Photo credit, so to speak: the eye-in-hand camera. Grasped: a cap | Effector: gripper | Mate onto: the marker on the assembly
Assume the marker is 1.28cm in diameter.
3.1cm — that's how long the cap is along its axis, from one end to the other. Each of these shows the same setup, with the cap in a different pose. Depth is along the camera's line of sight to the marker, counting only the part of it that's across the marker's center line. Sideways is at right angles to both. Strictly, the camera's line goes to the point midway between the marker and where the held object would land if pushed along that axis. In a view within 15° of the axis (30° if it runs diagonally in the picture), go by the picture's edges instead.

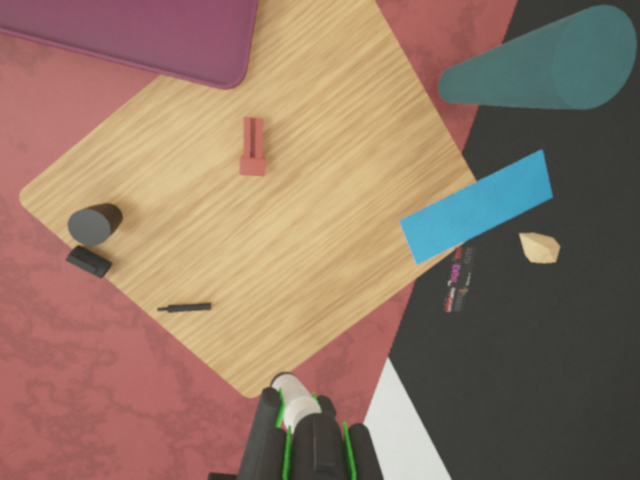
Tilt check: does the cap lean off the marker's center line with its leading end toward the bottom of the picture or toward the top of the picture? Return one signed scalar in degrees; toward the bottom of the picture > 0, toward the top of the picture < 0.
-8
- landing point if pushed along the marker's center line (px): (311, 428)
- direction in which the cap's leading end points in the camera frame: [-0.05, 0.00, 1.00]
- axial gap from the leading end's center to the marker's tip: 7.0 mm

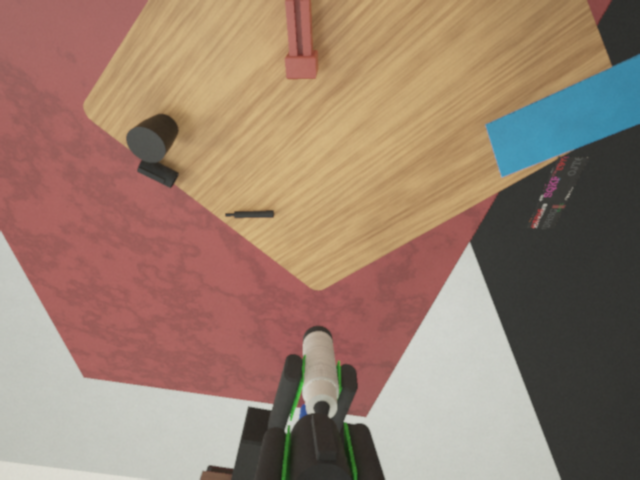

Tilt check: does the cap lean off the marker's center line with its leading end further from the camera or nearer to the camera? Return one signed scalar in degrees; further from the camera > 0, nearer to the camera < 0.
+19
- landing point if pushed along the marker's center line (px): (314, 418)
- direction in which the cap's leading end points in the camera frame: [-0.10, 0.09, 0.99]
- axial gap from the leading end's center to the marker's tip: 8.8 mm

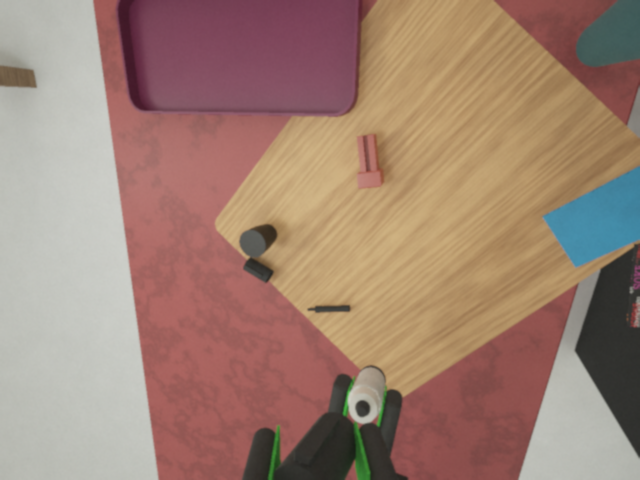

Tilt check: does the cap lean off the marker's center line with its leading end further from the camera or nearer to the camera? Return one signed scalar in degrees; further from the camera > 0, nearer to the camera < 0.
-10
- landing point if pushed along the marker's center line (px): (346, 414)
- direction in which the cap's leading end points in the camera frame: [0.36, 0.04, 0.93]
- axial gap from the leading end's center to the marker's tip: 22.8 mm

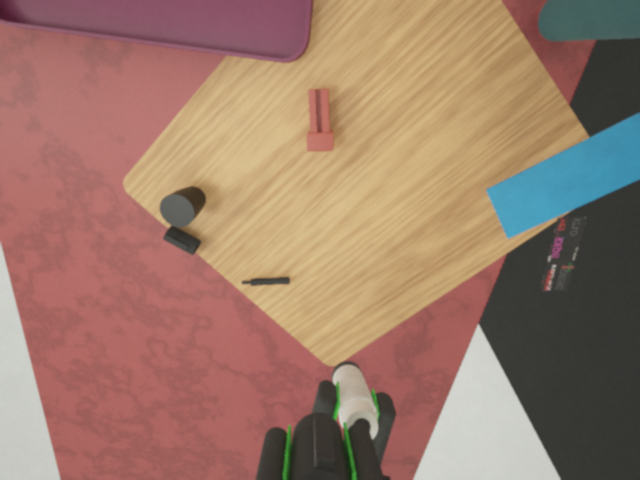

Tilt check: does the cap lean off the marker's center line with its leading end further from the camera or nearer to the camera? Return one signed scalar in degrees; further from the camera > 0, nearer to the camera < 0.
0
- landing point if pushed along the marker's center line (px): (317, 437)
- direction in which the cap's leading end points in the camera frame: [-0.05, 0.03, 1.00]
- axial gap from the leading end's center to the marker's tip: 0.2 mm

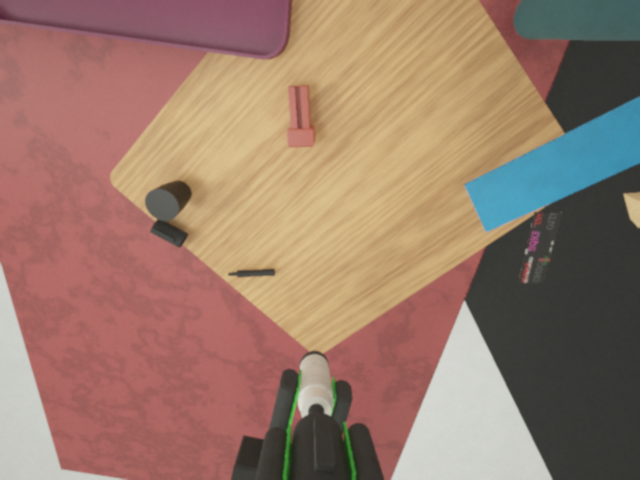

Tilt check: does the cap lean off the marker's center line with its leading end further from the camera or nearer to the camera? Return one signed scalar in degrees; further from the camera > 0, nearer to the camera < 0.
0
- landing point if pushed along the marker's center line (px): (316, 418)
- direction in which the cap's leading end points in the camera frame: [-0.05, 0.00, 1.00]
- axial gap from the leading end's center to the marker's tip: 11.4 mm

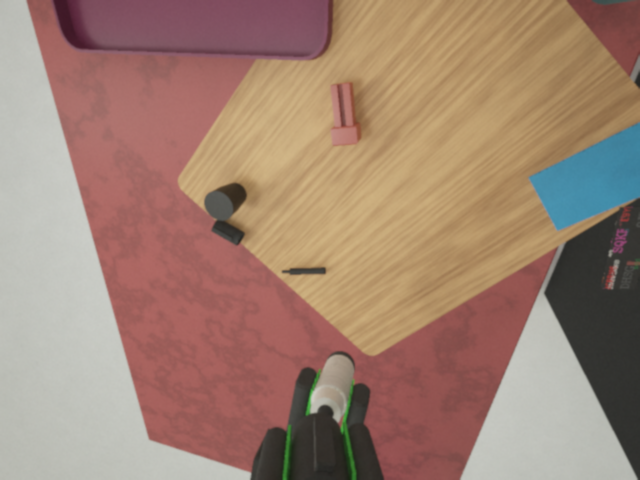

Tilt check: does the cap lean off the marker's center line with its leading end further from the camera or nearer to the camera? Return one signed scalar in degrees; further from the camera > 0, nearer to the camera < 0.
+4
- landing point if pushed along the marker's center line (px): (322, 421)
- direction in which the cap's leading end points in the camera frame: [-0.05, 0.00, 1.00]
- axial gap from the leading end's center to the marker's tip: 9.3 mm

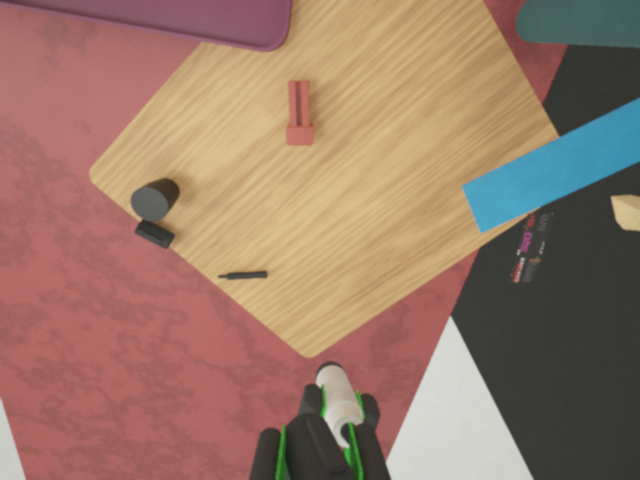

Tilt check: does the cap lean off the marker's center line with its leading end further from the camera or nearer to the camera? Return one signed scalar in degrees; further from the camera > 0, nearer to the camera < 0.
-3
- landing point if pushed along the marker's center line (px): (305, 434)
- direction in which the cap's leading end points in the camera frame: [-0.28, -0.02, 0.96]
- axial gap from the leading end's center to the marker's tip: 1.4 mm

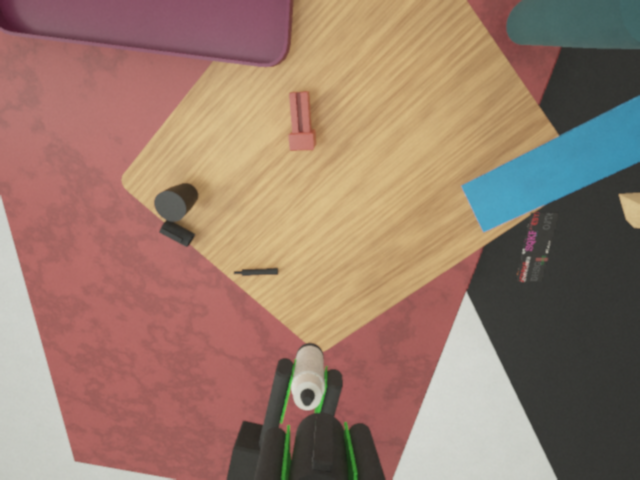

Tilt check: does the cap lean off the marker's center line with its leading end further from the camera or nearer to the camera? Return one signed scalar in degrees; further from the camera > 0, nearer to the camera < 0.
0
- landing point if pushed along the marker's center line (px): (319, 403)
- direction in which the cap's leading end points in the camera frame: [0.01, 0.01, 1.00]
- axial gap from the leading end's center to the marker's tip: 22.9 mm
